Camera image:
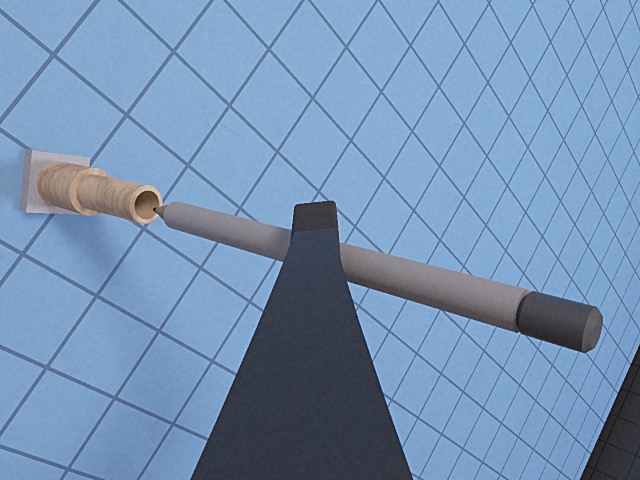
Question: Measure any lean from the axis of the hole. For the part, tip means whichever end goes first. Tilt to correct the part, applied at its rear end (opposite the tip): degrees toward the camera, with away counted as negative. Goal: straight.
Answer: -2°
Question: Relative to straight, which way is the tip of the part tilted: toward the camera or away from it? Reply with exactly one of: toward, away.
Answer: away
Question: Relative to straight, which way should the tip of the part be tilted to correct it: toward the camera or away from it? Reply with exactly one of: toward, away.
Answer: toward
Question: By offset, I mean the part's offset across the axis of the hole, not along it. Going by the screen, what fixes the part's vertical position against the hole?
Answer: Bring it higher
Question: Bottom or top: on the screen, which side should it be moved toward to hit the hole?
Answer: top
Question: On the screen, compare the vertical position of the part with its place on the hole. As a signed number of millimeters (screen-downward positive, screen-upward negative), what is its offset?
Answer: +0.7 mm
